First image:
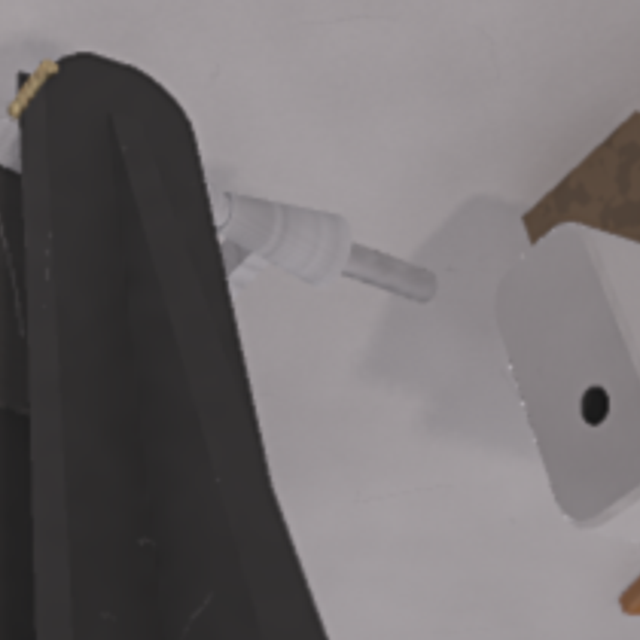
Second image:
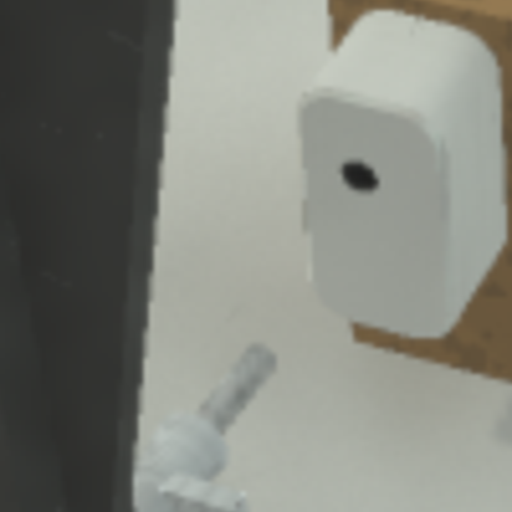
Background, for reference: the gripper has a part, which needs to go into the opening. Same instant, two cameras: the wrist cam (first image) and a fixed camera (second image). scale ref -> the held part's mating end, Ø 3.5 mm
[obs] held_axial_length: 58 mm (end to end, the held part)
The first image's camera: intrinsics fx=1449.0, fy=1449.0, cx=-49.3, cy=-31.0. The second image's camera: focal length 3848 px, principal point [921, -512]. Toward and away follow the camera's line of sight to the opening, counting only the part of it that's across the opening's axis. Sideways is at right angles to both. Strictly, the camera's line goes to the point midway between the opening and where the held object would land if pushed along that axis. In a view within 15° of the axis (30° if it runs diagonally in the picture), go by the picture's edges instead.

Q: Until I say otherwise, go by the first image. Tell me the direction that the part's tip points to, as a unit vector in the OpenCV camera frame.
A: [0.89, 0.36, 0.29]

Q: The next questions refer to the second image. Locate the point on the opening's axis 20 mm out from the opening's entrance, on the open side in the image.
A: [271, 305]

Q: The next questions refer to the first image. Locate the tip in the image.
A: [425, 287]

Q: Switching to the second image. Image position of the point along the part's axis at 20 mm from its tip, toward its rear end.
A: [153, 494]

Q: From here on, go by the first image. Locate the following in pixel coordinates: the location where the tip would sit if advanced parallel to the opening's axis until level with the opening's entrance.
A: [581, 333]

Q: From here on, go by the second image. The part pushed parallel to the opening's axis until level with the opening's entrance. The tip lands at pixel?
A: [349, 229]

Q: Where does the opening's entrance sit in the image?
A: [359, 176]

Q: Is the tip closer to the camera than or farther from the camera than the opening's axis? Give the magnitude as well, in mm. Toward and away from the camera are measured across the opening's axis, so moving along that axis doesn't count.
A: farther, 7.6 mm

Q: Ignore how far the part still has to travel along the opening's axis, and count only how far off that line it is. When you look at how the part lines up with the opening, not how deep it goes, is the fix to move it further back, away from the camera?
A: No

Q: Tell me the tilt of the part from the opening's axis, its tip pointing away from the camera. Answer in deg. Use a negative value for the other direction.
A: -2

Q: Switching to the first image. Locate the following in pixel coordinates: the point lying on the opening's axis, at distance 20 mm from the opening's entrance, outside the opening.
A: [432, 359]

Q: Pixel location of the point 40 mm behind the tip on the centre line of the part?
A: [92, 164]

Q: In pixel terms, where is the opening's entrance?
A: [594, 405]

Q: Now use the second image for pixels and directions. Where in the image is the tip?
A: [262, 357]

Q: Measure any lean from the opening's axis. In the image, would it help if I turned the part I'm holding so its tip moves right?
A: No

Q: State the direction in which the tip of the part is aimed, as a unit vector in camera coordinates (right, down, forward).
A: [0.39, -0.48, 0.79]

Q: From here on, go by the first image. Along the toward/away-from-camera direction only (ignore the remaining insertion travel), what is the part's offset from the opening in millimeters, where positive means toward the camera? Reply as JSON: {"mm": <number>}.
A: {"mm": -4.1}

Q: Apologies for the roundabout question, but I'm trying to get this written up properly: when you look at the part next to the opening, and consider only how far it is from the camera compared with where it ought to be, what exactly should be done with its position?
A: Move it closer to the camera

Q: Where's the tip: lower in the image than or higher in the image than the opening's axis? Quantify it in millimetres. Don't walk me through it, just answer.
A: higher, 6.8 mm

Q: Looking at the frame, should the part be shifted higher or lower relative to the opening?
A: Lower
